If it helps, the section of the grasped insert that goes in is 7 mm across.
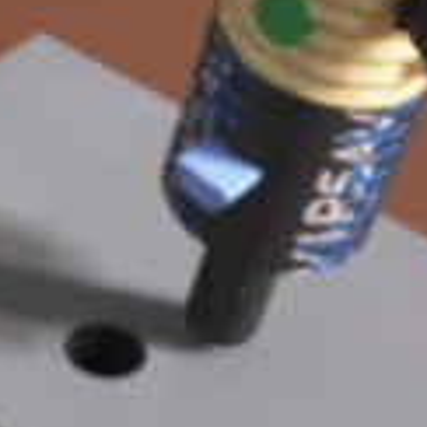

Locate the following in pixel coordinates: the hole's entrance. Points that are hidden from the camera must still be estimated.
[105, 350]

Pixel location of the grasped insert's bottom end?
[220, 319]

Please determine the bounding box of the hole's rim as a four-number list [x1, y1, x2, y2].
[63, 323, 146, 379]

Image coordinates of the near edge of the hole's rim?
[99, 378]

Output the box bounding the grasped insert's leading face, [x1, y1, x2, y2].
[182, 291, 257, 348]

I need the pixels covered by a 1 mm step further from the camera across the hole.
7.3

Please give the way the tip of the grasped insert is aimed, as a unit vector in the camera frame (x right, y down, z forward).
[-0.15, 0.63, 0.76]

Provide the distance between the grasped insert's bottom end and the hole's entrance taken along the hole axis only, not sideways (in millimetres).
2.0

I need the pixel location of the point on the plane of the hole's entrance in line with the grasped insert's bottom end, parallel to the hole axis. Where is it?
[216, 336]

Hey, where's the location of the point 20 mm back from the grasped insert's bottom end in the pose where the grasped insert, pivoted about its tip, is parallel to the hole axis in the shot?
[258, 140]

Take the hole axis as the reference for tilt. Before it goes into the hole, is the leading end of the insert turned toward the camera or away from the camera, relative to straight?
away

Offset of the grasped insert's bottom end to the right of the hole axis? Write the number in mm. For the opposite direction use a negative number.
9.7

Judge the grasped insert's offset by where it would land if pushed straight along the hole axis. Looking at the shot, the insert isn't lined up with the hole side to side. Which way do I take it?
Left

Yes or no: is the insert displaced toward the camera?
No

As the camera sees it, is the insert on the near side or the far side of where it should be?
the far side

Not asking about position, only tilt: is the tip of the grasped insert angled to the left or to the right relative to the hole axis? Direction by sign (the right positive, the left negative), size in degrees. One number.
-6
